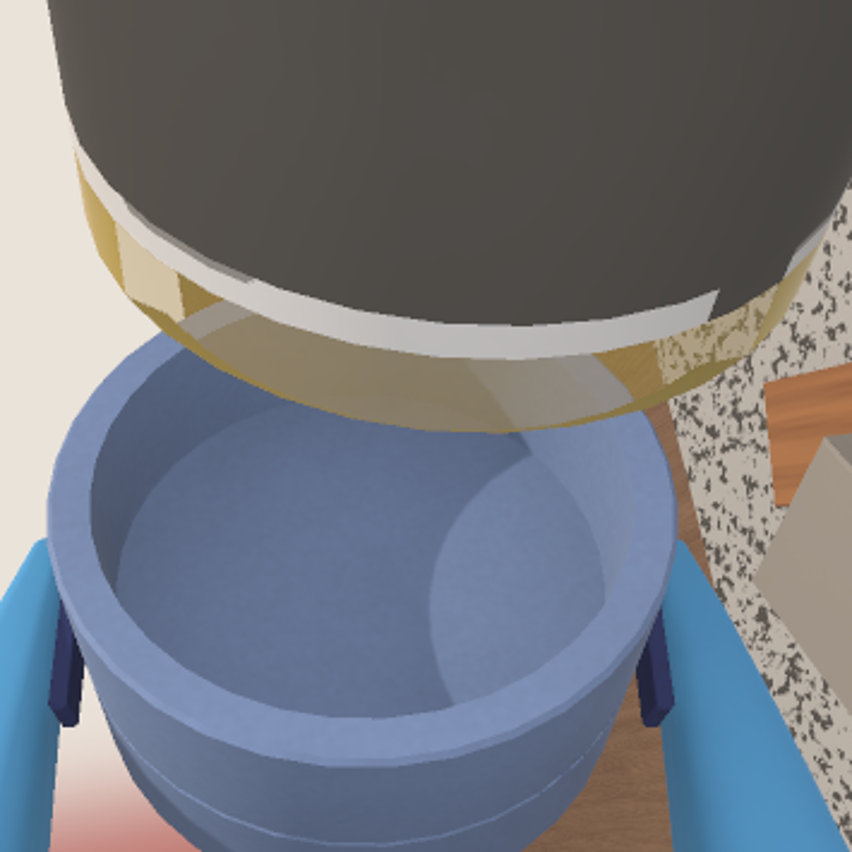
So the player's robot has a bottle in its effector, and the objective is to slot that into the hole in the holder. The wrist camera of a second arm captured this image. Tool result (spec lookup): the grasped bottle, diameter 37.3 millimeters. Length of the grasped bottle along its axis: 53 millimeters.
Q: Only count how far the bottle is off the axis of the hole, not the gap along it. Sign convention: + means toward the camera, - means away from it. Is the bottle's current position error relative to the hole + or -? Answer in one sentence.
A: The error is +.
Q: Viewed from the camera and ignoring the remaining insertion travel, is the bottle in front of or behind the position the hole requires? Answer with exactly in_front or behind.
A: in_front
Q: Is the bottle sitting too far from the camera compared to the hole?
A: No
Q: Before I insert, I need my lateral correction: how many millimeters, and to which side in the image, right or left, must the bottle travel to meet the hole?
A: 4.2 mm, left
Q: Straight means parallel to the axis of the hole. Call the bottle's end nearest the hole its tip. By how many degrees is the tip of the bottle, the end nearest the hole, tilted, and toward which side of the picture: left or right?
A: 2° to the left
